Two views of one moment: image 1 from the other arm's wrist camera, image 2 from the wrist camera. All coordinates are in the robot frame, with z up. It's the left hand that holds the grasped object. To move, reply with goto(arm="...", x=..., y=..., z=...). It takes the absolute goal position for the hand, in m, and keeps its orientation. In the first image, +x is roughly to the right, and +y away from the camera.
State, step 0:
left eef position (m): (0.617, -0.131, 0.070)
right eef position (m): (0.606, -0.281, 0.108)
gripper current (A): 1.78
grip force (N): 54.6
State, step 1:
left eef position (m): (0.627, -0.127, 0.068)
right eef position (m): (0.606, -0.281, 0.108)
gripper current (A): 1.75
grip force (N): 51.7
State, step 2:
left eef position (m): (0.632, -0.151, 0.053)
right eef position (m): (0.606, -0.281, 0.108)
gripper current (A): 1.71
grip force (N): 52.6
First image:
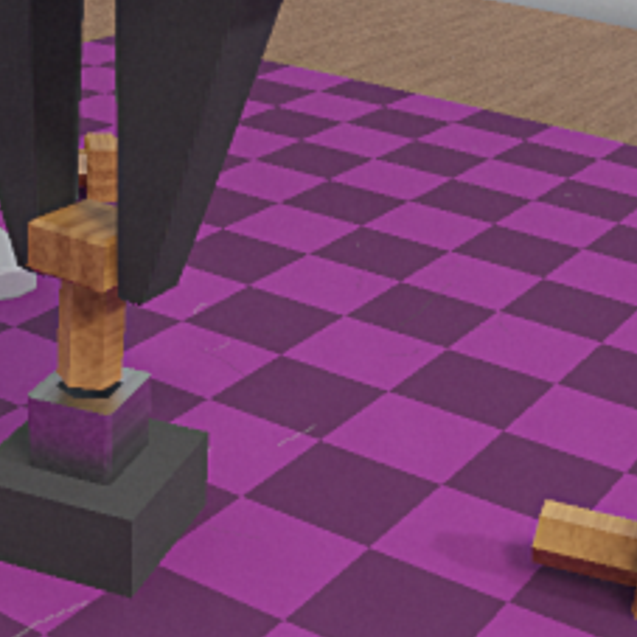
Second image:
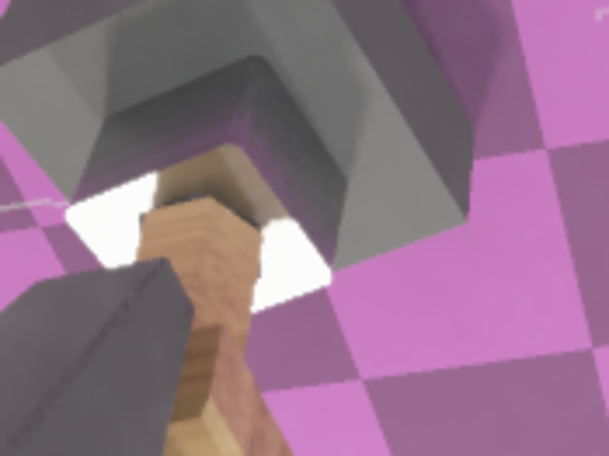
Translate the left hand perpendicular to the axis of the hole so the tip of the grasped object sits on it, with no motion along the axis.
goto(arm="left", x=0.632, y=-0.152, z=0.053)
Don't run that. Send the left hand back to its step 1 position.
goto(arm="left", x=0.627, y=-0.127, z=0.068)
